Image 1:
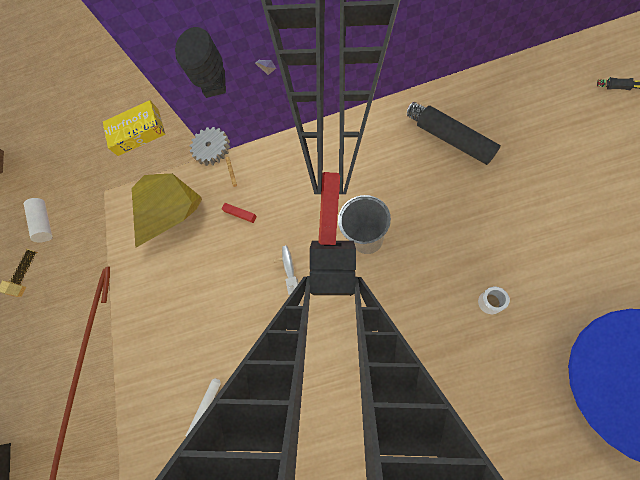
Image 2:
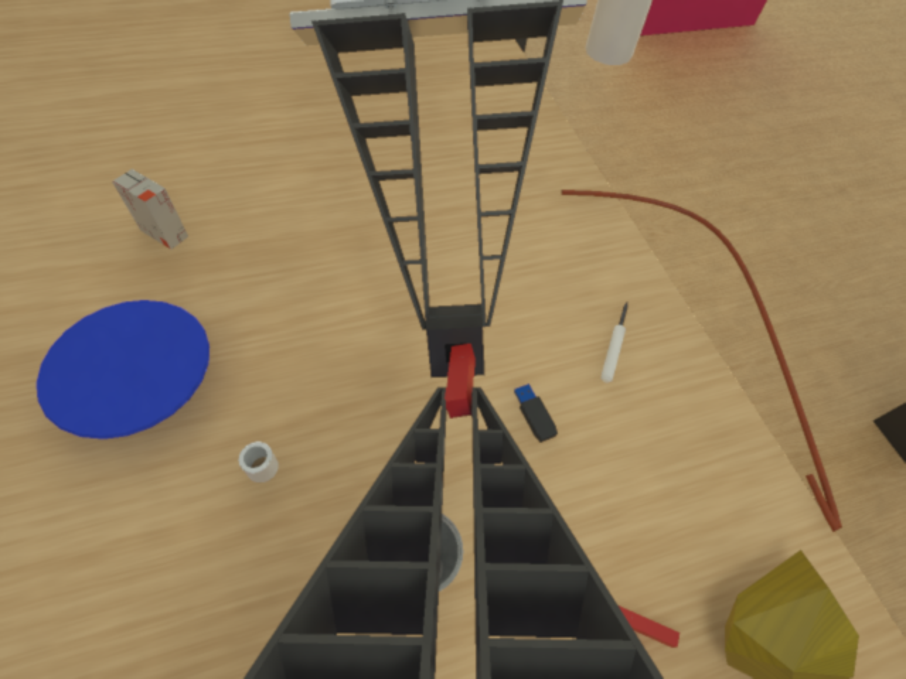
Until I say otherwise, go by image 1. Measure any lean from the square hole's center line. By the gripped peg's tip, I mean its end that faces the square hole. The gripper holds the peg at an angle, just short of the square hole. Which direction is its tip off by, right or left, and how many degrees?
Left, 3 degrees
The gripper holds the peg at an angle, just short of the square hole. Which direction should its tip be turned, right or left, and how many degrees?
Right, 3 degrees
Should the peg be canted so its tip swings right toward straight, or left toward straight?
Right
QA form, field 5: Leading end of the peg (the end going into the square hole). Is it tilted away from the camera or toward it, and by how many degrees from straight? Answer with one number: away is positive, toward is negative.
-3°
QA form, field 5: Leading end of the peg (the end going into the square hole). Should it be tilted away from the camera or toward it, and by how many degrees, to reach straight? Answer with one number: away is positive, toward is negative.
3°
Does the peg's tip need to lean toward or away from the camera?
It needs to lean away from the camera.
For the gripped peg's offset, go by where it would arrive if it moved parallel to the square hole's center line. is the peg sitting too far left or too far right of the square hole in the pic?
too far left
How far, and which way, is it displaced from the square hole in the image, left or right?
3.0 mm left
